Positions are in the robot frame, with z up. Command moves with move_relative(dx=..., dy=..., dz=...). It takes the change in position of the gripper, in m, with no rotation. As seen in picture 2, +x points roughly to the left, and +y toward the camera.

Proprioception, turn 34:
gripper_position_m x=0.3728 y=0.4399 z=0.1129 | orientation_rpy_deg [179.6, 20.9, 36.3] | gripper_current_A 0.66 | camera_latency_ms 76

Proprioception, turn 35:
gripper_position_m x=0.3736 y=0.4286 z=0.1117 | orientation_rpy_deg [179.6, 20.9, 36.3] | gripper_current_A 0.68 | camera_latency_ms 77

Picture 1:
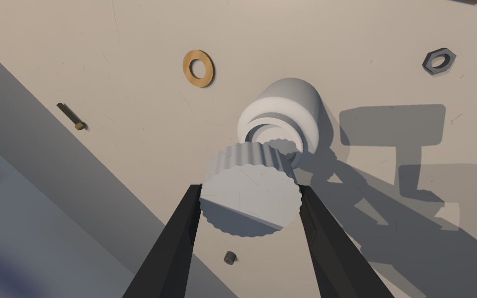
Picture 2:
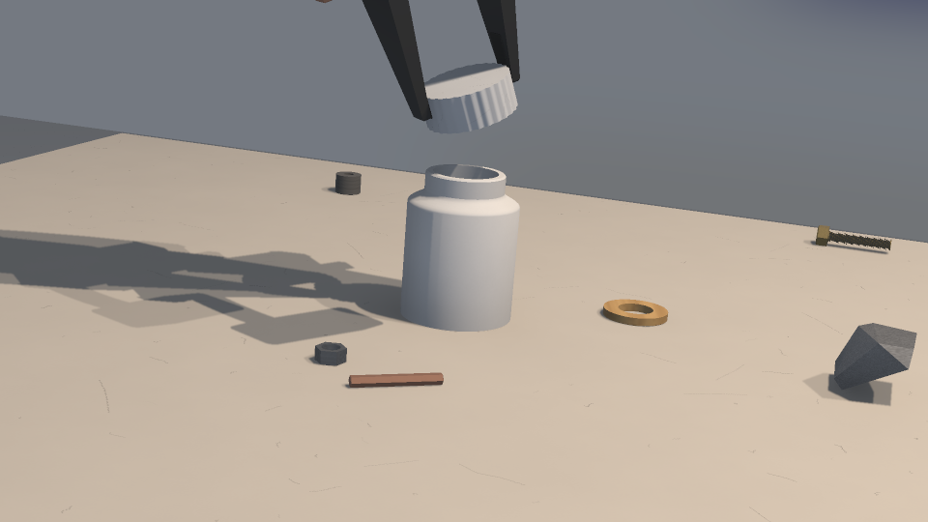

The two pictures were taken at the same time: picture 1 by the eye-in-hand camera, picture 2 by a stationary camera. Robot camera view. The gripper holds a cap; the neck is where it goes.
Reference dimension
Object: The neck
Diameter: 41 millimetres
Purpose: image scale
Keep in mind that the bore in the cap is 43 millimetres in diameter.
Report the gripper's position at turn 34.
x=0.3728 y=0.4399 z=0.1129
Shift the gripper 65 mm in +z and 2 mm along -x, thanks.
move_relative(dx=-0.0020, dy=0.0000, dz=0.0650)
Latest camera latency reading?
77 ms
